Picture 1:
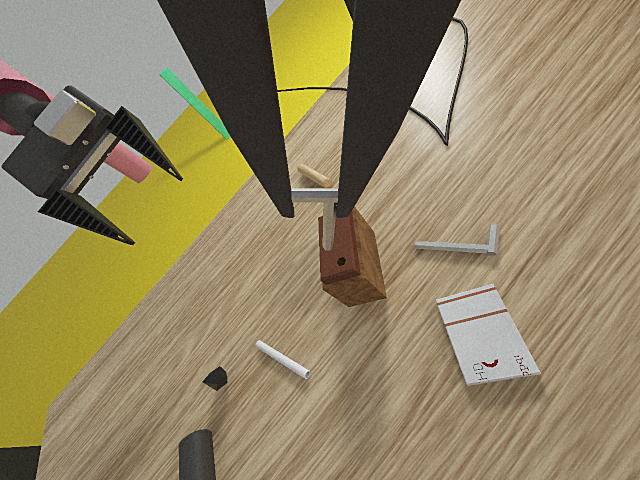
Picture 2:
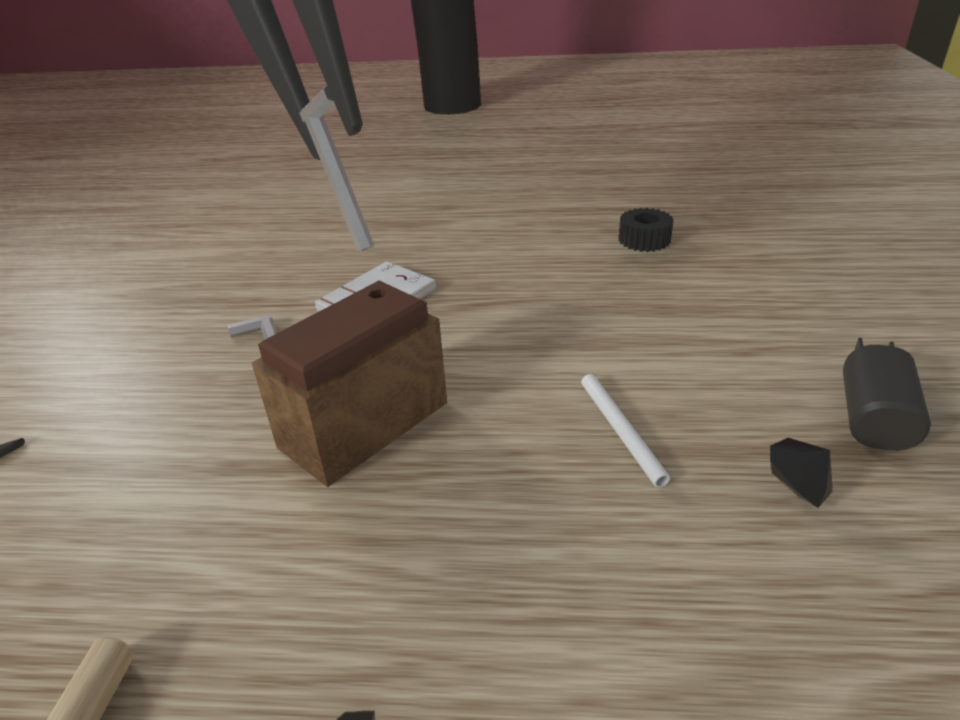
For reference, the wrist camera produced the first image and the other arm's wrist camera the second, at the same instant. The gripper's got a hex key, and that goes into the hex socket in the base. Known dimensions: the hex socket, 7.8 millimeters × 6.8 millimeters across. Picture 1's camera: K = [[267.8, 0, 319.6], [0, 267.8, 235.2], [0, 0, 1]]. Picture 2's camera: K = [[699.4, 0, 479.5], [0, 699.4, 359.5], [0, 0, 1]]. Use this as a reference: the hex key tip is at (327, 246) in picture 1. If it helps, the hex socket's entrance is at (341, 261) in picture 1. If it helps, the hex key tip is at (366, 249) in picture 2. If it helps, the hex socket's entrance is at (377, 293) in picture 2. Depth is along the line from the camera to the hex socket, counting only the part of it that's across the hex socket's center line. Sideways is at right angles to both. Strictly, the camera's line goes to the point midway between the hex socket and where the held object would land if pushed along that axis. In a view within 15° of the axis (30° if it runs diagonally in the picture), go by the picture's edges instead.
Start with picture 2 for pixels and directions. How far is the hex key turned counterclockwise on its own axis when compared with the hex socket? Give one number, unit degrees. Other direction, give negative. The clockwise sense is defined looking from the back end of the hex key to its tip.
-3
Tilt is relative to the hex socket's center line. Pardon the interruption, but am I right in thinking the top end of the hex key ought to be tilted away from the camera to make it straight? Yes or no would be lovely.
No
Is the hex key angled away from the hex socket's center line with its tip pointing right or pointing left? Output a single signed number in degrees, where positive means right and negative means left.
13
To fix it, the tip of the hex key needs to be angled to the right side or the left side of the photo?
It needs to be angled to the left side.
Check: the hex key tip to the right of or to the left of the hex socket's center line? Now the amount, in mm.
left, 1.5 mm
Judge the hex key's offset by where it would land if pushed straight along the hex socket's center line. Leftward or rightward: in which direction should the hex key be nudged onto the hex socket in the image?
Rightward
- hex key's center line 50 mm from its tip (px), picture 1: (330, 201)
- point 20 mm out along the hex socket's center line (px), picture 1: (327, 249)
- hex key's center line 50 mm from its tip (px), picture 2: (316, 125)
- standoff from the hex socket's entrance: 20.7 mm
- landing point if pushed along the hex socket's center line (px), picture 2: (373, 295)
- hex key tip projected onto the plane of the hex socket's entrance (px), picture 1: (341, 259)
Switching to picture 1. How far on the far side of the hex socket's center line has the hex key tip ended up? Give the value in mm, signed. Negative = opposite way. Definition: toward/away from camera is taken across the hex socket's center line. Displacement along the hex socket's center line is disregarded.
0.9
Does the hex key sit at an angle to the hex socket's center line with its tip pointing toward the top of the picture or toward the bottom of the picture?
down
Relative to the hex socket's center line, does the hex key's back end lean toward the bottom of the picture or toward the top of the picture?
up
